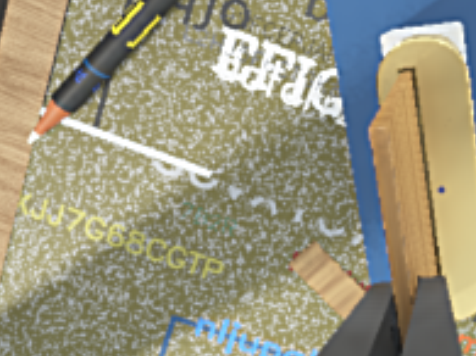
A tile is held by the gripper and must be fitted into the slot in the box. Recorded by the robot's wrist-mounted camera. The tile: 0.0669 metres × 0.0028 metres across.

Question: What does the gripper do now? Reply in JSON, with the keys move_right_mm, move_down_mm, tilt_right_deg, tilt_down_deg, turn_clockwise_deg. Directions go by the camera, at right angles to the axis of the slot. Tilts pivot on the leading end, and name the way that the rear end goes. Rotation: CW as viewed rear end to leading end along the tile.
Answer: {"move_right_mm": 0.1, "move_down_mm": 0.0, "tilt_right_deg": 0, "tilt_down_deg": 0, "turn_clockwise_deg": 0}
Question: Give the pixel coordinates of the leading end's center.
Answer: (421, 193)
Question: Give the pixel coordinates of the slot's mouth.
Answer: (422, 191)
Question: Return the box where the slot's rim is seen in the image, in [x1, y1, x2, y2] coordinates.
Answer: [397, 67, 444, 305]
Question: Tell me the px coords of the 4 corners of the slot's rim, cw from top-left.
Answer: (397, 69), (414, 67), (444, 303), (429, 305)
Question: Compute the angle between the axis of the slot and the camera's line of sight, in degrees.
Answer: 14.8°
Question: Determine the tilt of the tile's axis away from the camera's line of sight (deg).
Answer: 15.0°
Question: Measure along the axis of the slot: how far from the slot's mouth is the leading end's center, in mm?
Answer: Unclear when looking along the axis: roughly 0 to 14 mm. A side view would help.
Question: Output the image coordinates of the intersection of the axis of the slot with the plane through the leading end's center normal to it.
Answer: (422, 194)
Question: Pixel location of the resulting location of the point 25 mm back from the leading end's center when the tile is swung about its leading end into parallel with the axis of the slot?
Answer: (418, 220)
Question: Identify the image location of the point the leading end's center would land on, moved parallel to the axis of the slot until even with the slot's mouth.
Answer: (422, 191)
